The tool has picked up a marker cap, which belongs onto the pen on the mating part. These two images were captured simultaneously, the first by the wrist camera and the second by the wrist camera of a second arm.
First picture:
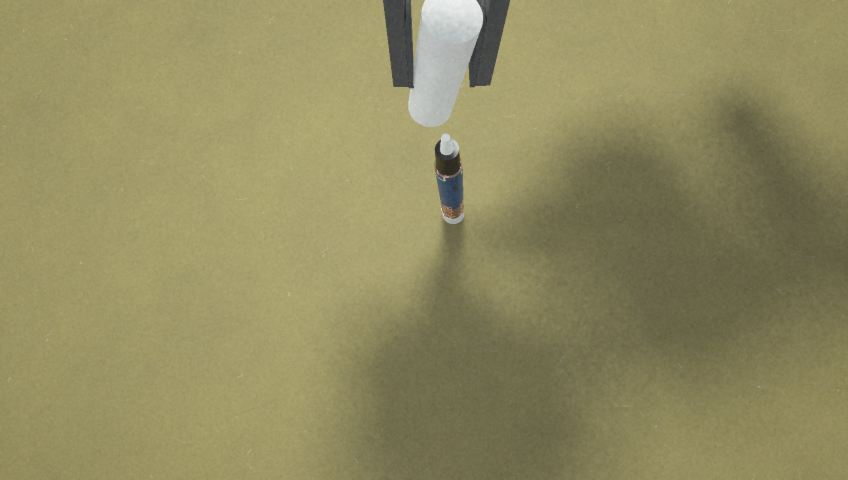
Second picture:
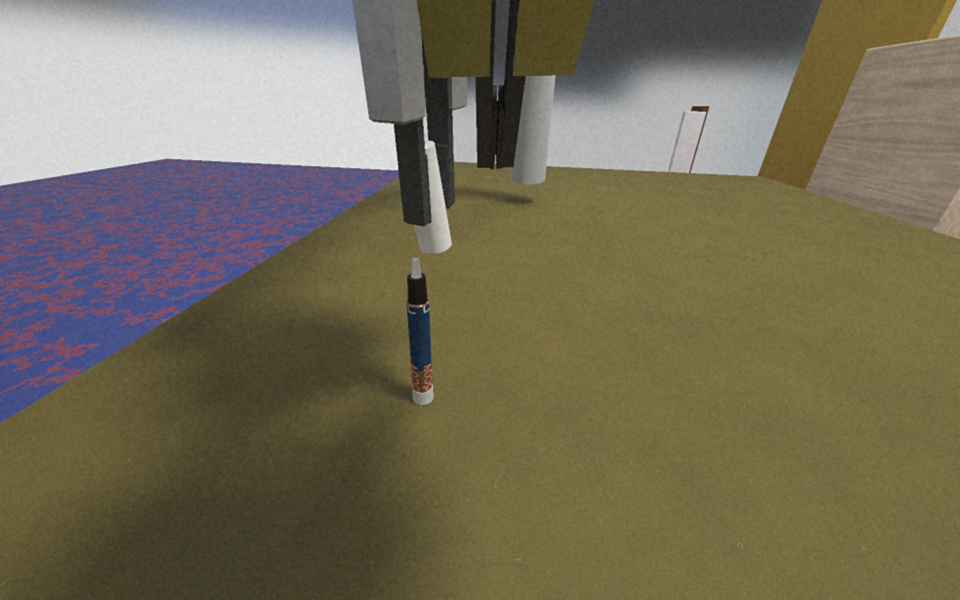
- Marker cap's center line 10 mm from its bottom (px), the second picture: (431, 225)
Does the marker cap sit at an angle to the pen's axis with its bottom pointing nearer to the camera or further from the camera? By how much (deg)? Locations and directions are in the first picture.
Further, 4.9°
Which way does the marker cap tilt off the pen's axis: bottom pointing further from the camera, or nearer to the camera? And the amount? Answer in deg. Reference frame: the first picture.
Further, 4.9°
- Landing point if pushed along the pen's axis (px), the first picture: (431, 116)
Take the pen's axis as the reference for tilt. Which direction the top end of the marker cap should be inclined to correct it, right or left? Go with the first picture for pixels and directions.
It should be inclined to the left.
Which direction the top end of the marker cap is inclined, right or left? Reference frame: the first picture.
It is inclined to the right.
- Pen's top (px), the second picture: (415, 259)
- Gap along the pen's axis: 6.1 mm
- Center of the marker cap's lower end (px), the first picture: (430, 107)
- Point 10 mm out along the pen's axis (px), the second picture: (414, 238)
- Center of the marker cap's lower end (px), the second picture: (435, 245)
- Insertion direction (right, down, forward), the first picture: [0.10, 0.25, 0.96]
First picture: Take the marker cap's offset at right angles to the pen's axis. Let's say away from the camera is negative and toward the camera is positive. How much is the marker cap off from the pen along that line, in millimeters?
-8.6 mm
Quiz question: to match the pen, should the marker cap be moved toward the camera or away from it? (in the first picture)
Toward it
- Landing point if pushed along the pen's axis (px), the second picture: (436, 258)
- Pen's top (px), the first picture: (445, 137)
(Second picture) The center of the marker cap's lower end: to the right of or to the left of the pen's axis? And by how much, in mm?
Right, 9.4 mm
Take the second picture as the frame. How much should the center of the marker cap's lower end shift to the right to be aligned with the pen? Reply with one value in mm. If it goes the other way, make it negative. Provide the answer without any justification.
-9.4
